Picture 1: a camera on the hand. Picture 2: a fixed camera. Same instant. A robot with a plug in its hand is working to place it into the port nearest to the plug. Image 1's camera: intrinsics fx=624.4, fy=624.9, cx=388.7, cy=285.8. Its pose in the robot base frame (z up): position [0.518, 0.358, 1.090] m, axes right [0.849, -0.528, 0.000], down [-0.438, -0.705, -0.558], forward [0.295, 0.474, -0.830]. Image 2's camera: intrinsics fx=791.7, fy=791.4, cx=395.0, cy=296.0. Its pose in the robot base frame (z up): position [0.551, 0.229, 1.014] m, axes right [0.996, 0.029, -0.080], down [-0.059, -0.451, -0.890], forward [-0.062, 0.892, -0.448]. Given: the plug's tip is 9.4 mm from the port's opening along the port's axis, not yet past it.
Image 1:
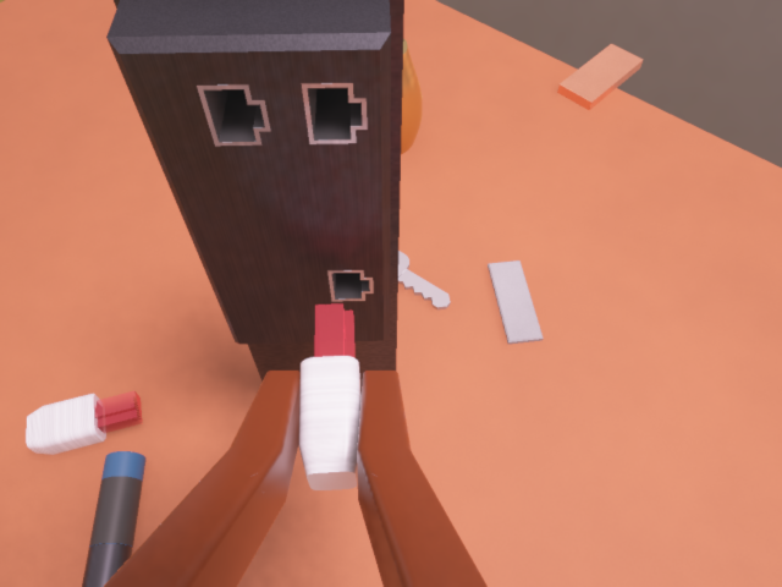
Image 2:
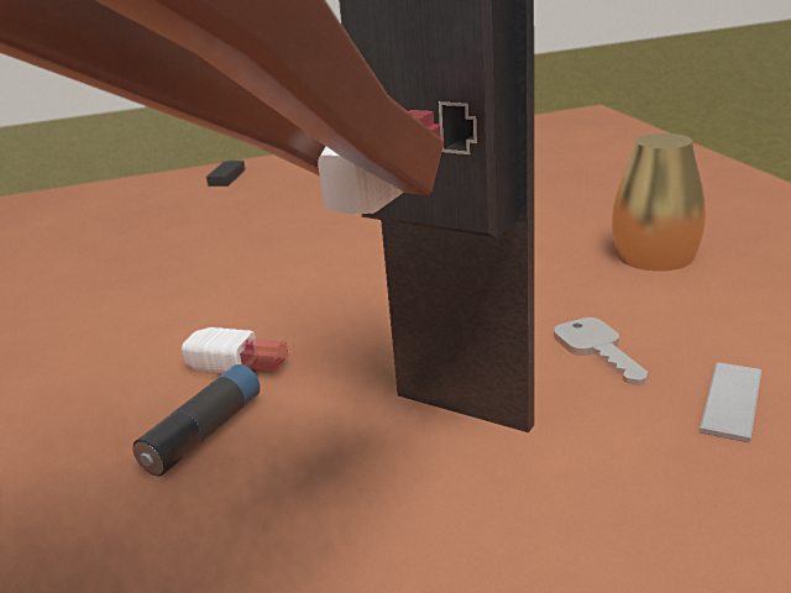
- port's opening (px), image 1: (347, 286)
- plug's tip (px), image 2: (424, 132)
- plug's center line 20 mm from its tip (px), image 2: (384, 156)
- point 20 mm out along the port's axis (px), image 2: (416, 149)
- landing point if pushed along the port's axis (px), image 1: (331, 283)
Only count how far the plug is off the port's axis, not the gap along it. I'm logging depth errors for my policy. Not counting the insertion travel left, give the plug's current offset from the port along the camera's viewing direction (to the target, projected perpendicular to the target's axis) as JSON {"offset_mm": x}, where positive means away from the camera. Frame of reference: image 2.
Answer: {"offset_mm": 2.8}
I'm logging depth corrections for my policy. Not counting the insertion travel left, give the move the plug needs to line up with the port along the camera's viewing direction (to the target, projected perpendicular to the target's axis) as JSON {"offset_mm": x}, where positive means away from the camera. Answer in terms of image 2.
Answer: {"offset_mm": -2.8}
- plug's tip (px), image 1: (330, 315)
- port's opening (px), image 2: (454, 128)
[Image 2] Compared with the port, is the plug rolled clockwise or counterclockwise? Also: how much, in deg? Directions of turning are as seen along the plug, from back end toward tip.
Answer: 0 deg
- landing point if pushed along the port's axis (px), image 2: (441, 122)
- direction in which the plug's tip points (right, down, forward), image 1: [-0.06, -0.84, 0.54]
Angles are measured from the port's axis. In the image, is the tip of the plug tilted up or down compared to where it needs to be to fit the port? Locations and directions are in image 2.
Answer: up
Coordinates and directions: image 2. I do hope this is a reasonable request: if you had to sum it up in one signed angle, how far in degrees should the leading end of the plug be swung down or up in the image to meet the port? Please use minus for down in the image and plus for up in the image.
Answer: -2°
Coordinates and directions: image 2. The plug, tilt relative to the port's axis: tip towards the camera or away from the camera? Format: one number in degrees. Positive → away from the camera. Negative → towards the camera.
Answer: +1
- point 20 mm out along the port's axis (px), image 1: (346, 356)
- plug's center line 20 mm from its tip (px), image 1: (331, 392)
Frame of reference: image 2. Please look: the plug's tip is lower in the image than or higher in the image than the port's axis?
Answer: higher
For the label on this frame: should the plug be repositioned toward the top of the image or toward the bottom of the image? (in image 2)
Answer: Bottom
